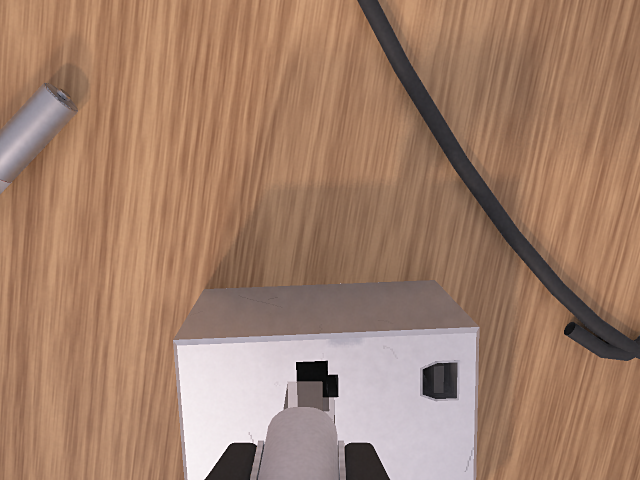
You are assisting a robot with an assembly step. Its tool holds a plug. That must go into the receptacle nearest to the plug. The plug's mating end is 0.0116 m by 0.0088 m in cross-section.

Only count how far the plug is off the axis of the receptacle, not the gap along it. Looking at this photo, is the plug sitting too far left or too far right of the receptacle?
It's sitting too far left.

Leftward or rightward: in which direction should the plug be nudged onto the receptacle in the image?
Rightward

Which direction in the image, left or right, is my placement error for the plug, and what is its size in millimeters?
Left, 2 mm

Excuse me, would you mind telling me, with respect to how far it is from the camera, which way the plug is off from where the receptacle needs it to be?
Too near the camera

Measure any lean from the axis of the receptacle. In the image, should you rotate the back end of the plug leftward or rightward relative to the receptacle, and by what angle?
Rightward, 2.7°

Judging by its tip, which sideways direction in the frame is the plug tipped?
Right

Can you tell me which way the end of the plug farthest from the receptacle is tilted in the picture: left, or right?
Left
